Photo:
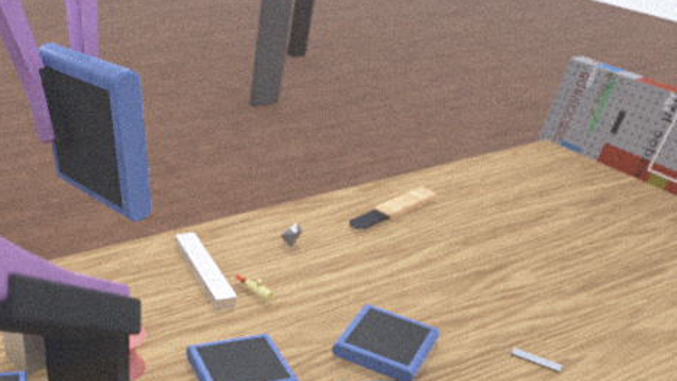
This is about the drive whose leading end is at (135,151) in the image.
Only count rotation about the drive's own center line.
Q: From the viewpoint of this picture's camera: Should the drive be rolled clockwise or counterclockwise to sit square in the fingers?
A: clockwise
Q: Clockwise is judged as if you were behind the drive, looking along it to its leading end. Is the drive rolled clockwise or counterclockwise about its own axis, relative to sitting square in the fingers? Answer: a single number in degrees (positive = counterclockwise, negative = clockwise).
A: -4
